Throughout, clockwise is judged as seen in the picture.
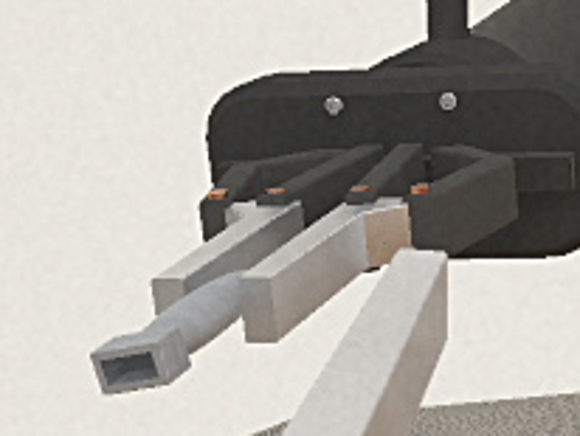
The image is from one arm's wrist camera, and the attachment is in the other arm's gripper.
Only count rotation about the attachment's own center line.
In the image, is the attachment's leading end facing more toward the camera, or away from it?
toward

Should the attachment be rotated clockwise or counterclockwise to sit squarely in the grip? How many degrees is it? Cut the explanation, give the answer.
clockwise, 9 degrees
